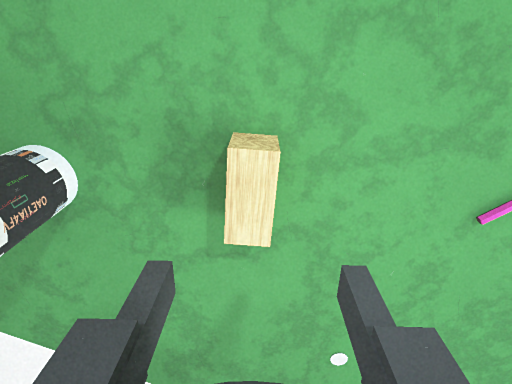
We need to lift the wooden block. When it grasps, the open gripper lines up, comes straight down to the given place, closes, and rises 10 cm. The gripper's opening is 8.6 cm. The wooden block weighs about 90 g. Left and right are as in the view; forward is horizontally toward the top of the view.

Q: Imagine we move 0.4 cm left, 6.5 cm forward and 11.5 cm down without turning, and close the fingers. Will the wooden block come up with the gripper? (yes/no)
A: no

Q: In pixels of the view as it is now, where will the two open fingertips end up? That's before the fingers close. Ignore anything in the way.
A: [198, 113] and [309, 115]

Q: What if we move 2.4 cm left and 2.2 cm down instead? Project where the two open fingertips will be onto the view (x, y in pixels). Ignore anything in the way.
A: [142, 251] and [288, 255]
